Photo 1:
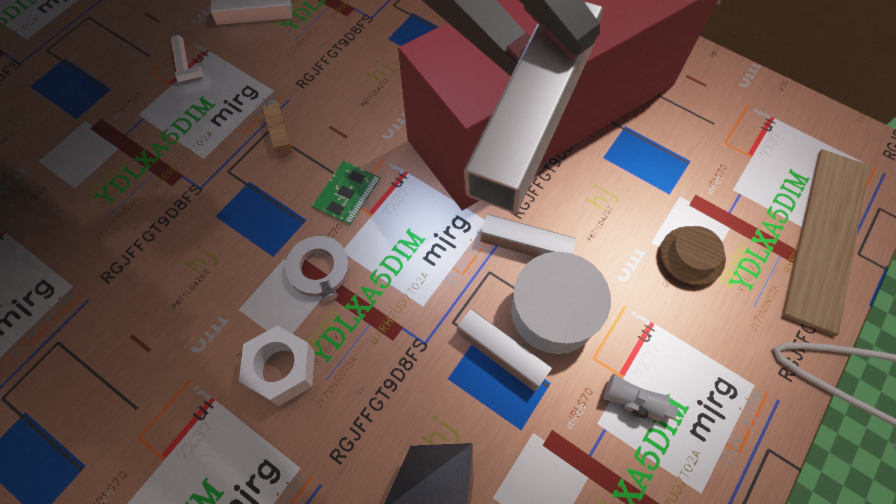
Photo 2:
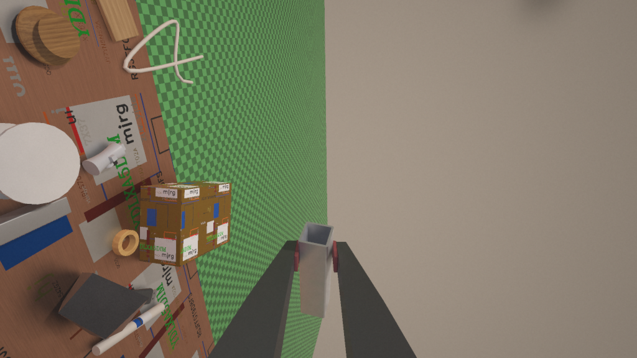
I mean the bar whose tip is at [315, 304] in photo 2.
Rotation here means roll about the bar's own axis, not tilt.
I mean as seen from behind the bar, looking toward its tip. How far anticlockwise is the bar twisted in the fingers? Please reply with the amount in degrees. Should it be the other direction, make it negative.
-14
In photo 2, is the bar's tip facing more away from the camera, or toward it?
away
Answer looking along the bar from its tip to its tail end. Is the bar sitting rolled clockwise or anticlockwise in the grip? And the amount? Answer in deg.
14° anticlockwise
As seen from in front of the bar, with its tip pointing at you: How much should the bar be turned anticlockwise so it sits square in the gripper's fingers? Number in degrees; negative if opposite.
-14
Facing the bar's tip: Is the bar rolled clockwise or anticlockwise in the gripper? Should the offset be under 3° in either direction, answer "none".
anticlockwise
